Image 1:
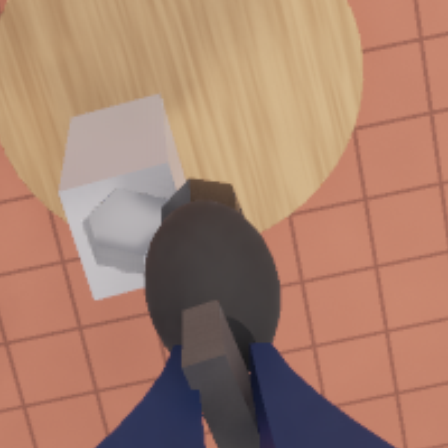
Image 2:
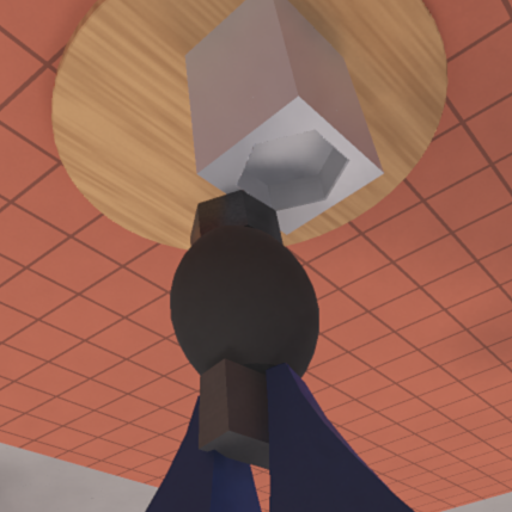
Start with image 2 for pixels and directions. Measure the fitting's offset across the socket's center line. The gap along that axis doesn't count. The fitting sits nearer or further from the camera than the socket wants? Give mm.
Further, 10 mm.
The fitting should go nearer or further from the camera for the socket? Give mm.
Nearer, 10 mm.
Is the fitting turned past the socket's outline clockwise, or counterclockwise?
counterclockwise
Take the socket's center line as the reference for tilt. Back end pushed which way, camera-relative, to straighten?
Away from the camera.
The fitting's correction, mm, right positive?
13 mm
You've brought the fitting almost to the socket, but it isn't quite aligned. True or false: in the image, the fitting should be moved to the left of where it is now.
False
